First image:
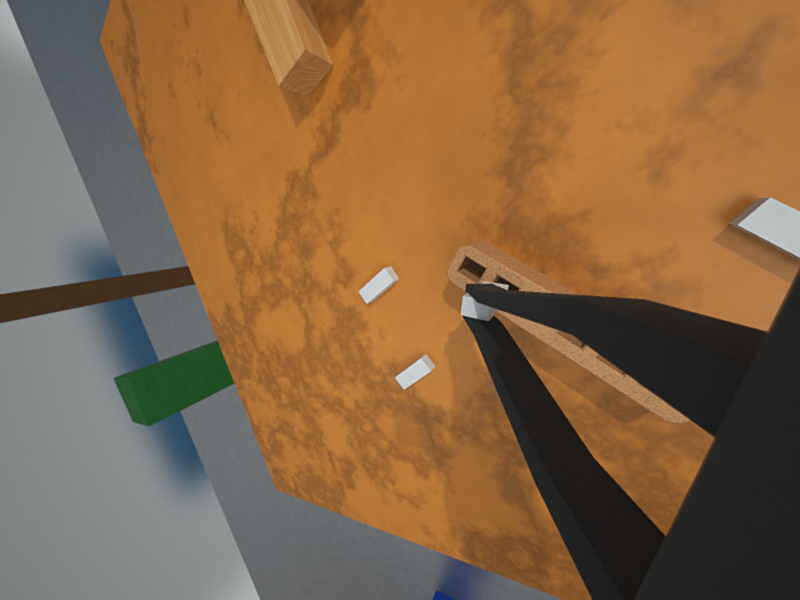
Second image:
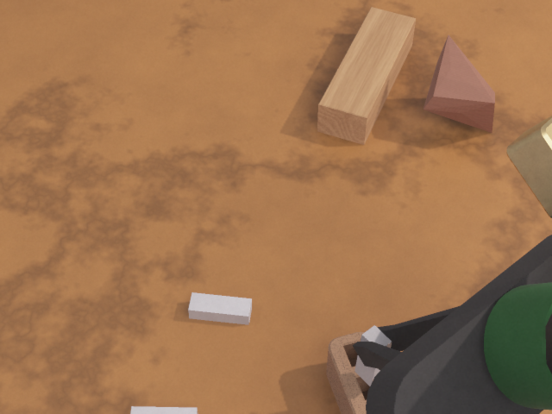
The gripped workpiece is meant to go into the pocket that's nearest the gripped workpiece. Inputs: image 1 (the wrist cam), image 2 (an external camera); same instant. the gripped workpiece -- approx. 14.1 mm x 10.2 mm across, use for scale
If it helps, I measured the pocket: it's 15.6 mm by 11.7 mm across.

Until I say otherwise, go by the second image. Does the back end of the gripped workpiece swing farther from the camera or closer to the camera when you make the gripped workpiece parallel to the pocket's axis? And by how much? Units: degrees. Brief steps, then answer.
If it were straight, the gripped workpiece would be seen about 30° from end-on
It's seen about 31° from end-on
Its back end leans 31 - 30 = 1° farther from the camera, so its tip points closer to the camera
Final answer: 1° closer
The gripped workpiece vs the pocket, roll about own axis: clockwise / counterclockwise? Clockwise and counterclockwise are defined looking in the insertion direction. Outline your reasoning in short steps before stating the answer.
Across its tip, its midline runs from (360, 366) to (377, 383)
Matched to the pocket, that would run from (364, 364) to (373, 384)
So it's rolled about 23° counterclockwise
Final answer: Counterclockwise
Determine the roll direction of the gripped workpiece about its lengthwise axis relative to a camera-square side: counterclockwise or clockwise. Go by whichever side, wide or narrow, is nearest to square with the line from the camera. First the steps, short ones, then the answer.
Across its tip, its midline runs from (360, 366) to (377, 383)
Square to the camera, that would run from (357, 372) to (380, 377)
So it's rolled about 36° clockwise
Final answer: Clockwise
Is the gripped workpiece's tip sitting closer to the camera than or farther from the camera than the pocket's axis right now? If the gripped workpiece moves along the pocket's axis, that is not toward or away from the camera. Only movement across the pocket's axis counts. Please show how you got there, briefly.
The second image: tip at (369, 374), pocket at (369, 385)
The first image: tip at (495, 291), pocket at (502, 289)
Let g be the gap along the axis, d the offset away from the second image's camera, and s the offset to the right in the second image
s ≈ -1.4 mm
In the second image it looks 6.2 mm out along the axis: 0.5 g + 0.87 d = 6.2
In the first image it looks -2.5 mm across the axis (down is positive): -0.96 d + 0.27 s = -2.5
Solving: g = 8.6 mm, d = 2.2 mm
Final answer: Farther
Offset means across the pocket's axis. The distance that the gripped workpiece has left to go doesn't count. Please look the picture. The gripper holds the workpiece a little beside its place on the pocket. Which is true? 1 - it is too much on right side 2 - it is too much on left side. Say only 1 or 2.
2
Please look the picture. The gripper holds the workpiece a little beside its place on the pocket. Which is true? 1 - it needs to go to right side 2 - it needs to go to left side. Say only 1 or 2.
1
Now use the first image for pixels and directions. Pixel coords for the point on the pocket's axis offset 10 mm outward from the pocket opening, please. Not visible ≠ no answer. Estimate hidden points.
(498, 293)
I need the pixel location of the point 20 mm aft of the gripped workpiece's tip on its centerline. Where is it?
(486, 298)
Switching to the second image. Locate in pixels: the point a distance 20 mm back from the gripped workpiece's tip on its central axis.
(372, 357)
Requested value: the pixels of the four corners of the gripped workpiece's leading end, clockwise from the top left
(354, 371), (367, 362), (383, 378), (371, 387)
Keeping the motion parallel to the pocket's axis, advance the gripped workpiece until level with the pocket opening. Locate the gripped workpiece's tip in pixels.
(367, 382)
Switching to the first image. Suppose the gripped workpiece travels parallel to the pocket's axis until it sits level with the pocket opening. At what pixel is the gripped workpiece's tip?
(498, 287)
